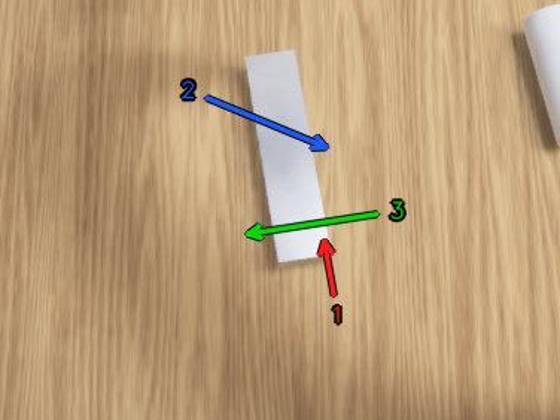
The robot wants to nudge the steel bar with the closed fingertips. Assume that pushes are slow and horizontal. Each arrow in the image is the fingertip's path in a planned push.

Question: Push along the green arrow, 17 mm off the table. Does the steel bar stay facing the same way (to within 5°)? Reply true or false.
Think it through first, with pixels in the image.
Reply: The push goes from (376, 214) to (248, 233).
In the image, it goes mostly left.
The center of mass is at (286, 157).
The push's line passes below the center of mass.
Pushing left, below the center of mass, turns it clockwise.
Answer: false
